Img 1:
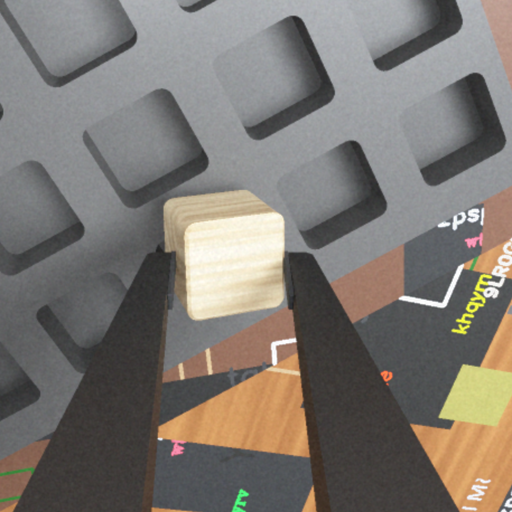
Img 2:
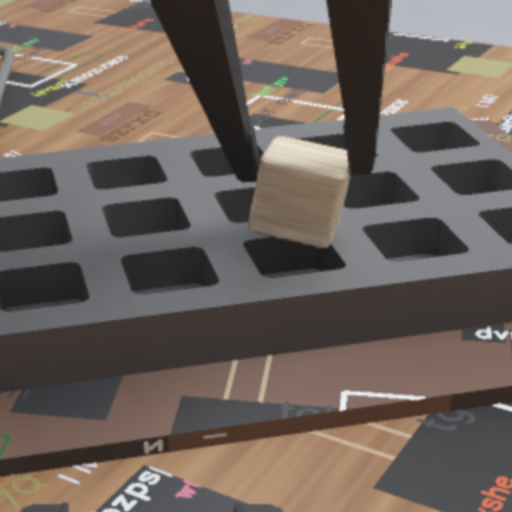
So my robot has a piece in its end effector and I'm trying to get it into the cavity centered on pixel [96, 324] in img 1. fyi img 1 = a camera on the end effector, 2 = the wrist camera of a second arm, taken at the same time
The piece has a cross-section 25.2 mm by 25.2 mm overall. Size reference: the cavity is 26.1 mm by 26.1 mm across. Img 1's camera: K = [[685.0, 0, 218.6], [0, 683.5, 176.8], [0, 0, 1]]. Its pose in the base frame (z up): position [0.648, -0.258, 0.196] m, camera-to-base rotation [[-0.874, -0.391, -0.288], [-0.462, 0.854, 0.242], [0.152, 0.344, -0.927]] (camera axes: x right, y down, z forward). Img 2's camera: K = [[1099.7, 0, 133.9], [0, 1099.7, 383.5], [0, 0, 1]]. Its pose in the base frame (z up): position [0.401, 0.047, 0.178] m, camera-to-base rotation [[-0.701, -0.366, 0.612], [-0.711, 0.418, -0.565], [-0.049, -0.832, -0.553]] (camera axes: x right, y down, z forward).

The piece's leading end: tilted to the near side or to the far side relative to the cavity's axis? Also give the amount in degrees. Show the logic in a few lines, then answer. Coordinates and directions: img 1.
Leading end at (209, 237)
20 mm back along its center line: (233, 263)
If it were straight, that would be at (220, 271)
The difference has a component of 5.7 px to the near side
At about 3.61 px/mm, that's 5.7 / 3.61 = 1.6 mm
Its tail end leans asin(1.6 / 20) = 5° that way, so its leading end points to the far side
Answer: 5 degrees to the far side
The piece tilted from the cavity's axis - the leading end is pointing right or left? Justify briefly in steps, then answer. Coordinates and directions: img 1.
Leading end at (209, 237)
20 mm back along its center line: (233, 263)
If it were straight, that would be at (220, 271)
The difference has a component of 13.5 px right
At about 4.05 px/mm, that's 13.5 / 4.05 = 3.3 mm
Its tail end leans asin(3.3 / 20) = 9° that way, so its leading end points left
Answer: left
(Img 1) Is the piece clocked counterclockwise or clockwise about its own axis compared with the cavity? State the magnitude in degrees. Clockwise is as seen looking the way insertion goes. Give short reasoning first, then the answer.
Across its leading end, its midline runs from (167, 243) to (249, 231)
Matched to the cavity, that would run from (173, 261) to (245, 213)
So it's rolled about 27° clockwise
Answer: 27 degrees clockwise
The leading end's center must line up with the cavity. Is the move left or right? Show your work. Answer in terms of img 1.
Leading end at (209, 237), cavity at (96, 324)
Gap along the axis ≈ 4.5 mm
Pushed straight in, it lands at (207, 230)
Its miss has a component of 121.4 px right
Scale that way ≈ 3.57 px/mm
Offset = 121.4 / 3.57 = 34.0 mm
Answer: left
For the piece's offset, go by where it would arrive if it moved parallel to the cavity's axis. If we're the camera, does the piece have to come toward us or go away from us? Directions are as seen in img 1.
away from us
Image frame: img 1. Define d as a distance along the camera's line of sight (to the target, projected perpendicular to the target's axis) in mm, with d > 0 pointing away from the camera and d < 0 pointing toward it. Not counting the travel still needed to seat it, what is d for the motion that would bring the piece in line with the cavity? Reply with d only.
24.8
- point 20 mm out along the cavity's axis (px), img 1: (95, 366)
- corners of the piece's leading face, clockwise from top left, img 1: (165, 201), (249, 191), (250, 270), (169, 283)
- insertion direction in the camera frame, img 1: [-0.15, -0.34, 0.93]
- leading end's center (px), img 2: (293, 226)
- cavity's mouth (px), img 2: (168, 269)
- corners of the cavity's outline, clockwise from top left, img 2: (118, 255), (202, 245), (222, 284), (133, 296)
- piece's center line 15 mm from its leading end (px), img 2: (303, 180)
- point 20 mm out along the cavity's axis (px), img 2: (166, 207)
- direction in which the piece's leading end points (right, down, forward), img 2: [-0.13, 0.85, 0.52]
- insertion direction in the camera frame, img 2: [0.05, 0.83, 0.55]
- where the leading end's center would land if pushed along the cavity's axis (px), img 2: (293, 239)
